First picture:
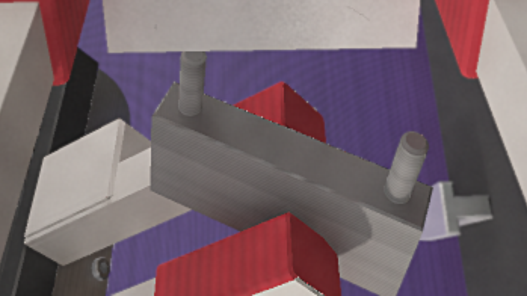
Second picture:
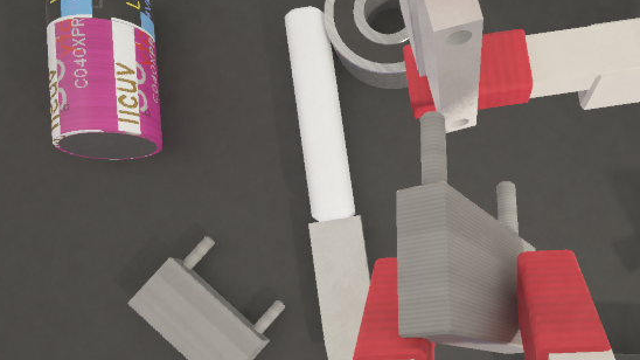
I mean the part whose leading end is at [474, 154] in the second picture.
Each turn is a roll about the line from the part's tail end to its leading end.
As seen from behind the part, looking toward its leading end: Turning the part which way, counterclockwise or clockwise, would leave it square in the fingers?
Clockwise
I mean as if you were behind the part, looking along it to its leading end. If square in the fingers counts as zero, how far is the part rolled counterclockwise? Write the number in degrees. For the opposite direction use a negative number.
23
